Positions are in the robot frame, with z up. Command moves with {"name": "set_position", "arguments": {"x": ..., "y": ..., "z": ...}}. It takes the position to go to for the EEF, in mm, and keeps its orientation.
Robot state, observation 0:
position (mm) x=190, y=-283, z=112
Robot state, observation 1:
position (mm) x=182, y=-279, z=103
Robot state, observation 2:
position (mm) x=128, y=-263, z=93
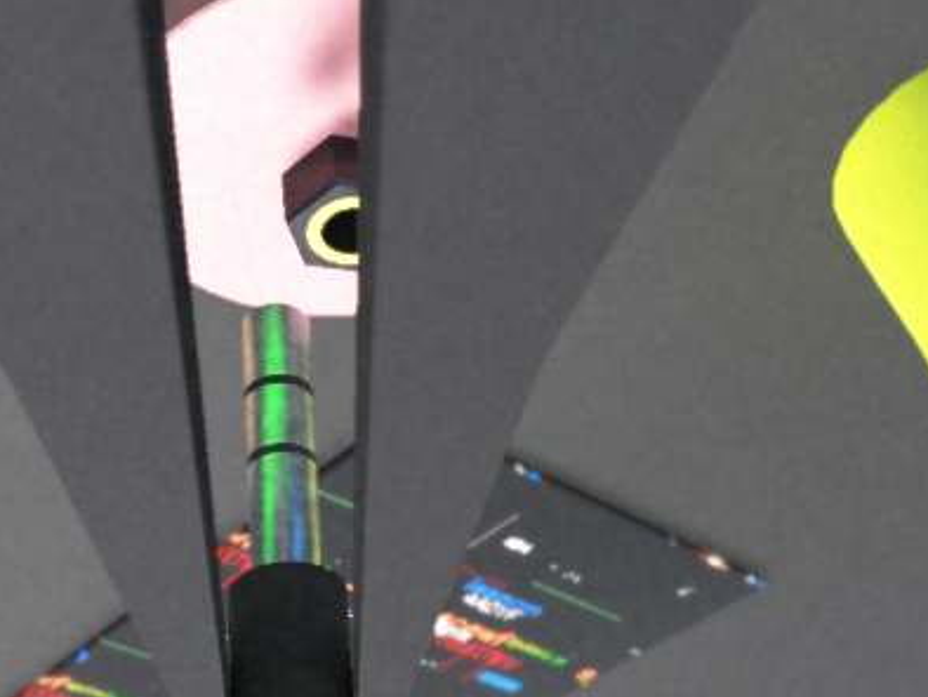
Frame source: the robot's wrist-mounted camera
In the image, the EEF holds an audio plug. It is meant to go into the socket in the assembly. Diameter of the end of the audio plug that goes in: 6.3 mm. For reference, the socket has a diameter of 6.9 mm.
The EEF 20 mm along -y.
{"name": "set_position", "arguments": {"x": 128, "y": -283, "z": 93}}

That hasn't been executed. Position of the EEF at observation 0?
x=190, y=-283, z=112

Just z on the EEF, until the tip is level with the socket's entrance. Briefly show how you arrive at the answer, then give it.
Now at x=128, y=-263, z=93
Move by x=0, y=0, z=-12
x: 128 + 0 = 128
y: -263 + 0 = -263
z: 93 - 12 = 81
Answer: {"name": "set_position", "arguments": {"x": 128, "y": -263, "z": 81}}
